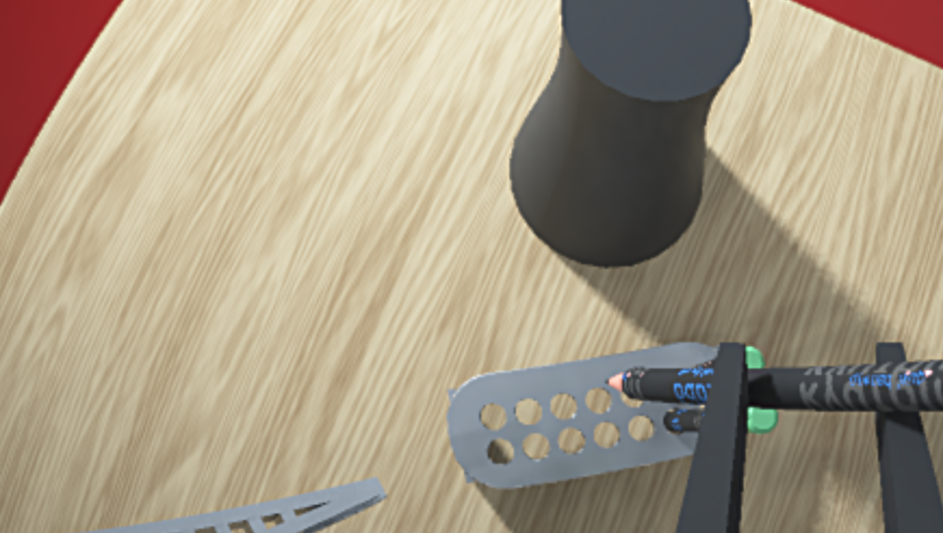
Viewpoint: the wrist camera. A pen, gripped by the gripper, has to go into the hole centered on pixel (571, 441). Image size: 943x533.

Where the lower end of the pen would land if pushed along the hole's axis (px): (586, 393)
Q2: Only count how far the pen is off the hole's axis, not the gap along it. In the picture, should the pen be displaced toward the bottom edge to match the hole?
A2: Yes
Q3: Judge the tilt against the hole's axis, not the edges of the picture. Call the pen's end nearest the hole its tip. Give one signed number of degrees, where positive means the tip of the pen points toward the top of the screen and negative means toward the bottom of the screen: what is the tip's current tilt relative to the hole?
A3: 2.5
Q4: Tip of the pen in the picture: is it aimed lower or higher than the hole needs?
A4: higher
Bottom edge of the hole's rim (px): (571, 454)
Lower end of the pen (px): (606, 381)
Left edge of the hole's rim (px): (558, 439)
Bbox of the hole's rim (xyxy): [558, 427, 585, 454]
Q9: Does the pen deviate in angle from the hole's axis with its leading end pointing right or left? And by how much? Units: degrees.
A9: Left, 20.7°
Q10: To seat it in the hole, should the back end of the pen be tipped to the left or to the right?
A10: left
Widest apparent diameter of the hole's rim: 28 px
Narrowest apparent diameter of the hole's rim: 26 px
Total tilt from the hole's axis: 20.8°
